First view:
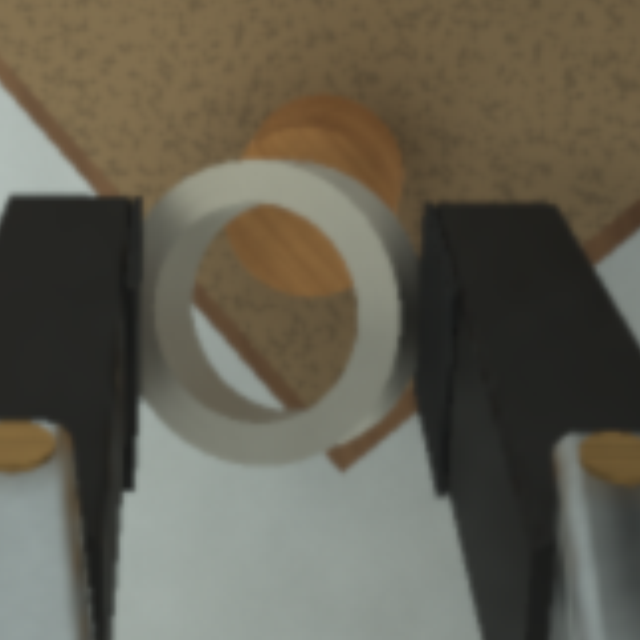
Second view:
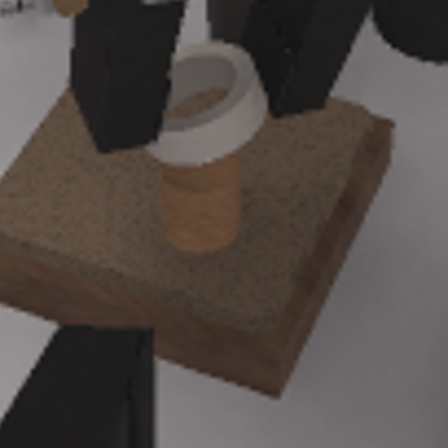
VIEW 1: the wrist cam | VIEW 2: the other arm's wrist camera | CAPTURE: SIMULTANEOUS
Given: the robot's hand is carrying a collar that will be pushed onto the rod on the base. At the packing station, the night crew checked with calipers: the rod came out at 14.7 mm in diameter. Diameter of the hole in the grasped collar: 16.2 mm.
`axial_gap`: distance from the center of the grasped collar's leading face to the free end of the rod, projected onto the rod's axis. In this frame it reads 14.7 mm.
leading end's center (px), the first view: (288, 304)
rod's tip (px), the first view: (307, 212)
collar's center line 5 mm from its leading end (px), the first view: (267, 309)
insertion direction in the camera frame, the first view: [0.16, -0.10, 0.98]
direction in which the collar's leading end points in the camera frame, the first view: [0.38, 0.10, 0.92]
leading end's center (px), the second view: (205, 120)
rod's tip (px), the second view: (199, 163)
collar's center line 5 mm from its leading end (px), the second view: (196, 98)
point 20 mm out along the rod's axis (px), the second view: (195, 83)
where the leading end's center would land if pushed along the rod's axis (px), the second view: (207, 177)
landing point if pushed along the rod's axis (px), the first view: (306, 257)
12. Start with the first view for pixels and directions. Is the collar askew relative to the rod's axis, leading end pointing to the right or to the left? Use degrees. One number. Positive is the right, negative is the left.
13
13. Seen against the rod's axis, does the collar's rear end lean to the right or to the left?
left
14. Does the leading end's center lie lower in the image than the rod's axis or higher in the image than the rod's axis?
lower
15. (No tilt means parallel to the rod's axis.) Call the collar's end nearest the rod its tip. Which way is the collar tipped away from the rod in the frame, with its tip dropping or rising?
dropping
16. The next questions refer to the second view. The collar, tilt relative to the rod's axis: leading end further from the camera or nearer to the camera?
nearer
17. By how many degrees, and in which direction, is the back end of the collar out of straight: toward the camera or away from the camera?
5°, away from the camera
